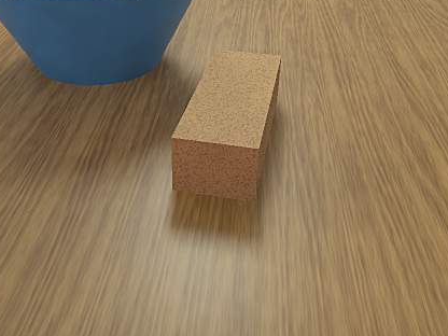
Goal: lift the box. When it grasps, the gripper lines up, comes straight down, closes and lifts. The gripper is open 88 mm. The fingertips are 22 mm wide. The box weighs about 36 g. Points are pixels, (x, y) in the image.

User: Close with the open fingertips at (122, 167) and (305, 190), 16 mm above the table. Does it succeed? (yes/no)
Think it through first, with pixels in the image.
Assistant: Way in: clear.
The fingers overlap it by 16 mm from their tips.
Width at the pads: 41 mm
Once gripped, the pads press on it head-on.
Weight: about 36 g
Center of mass: (232, 115), 54 mm horizontally from the middle of where it's gripped
The pads can hold that.
Answer: yes
